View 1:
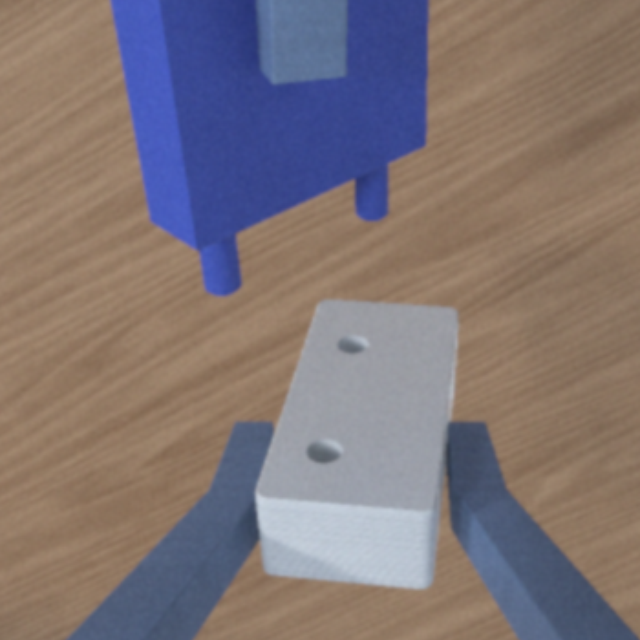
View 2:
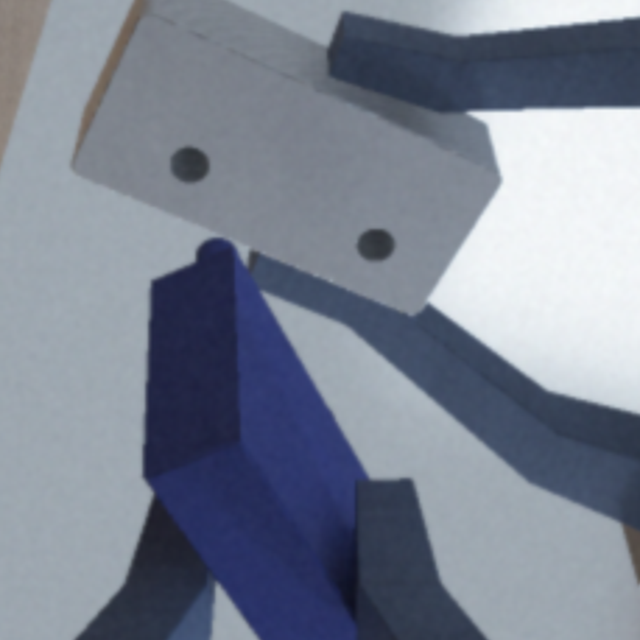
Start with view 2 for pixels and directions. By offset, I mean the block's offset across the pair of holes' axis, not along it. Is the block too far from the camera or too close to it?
Too far from the camera, by 4.5 mm.
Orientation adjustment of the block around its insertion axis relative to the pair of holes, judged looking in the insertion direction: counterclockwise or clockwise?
counterclockwise
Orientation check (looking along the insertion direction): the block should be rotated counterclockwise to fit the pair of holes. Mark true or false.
True
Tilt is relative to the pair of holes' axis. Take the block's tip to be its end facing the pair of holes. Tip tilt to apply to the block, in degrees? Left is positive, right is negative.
-2.3°
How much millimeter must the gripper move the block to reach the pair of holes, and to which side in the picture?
2.3 mm to the right
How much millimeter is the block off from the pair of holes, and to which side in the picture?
2.3 mm to the left
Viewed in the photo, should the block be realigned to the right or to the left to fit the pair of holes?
Right
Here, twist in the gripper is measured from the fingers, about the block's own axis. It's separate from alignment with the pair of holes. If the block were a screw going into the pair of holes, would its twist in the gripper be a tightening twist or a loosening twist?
It would be a loosening twist of 24.3 degrees.
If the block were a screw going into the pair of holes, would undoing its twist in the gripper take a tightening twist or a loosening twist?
It would take a tightening twist of 24.3 degrees.
